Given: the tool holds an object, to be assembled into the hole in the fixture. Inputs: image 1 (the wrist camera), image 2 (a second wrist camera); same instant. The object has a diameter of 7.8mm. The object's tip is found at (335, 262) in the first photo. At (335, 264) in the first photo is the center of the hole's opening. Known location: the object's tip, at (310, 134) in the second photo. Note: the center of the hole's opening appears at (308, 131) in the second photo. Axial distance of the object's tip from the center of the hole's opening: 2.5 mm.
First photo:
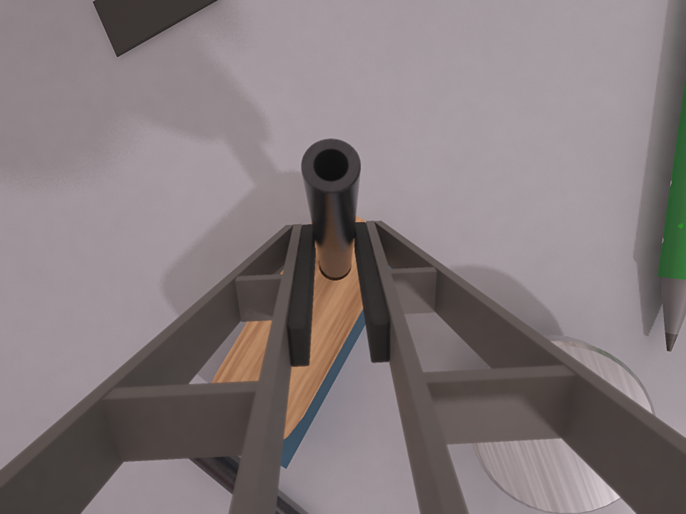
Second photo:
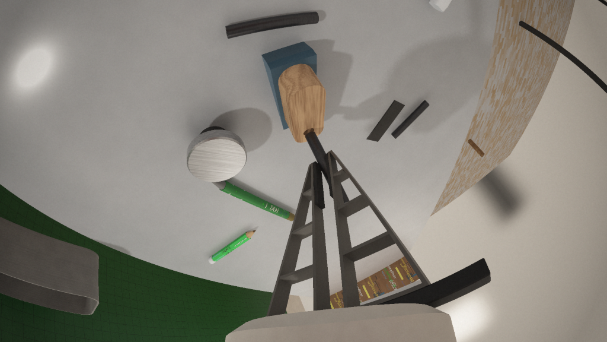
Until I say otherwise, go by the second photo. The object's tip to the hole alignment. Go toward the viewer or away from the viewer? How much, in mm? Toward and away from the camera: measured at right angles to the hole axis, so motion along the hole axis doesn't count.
0.1 mm toward
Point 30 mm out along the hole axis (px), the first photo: (333, 228)
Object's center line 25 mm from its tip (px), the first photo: (334, 231)
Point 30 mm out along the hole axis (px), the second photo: (327, 168)
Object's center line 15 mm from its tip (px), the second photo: (319, 152)
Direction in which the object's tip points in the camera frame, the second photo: [-0.39, -0.86, 0.33]
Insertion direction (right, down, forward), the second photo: [-0.39, -0.86, 0.34]
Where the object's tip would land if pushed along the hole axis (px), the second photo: (308, 131)
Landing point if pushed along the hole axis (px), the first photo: (335, 264)
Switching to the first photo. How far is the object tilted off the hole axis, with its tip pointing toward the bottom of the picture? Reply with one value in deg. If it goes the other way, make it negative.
0.0
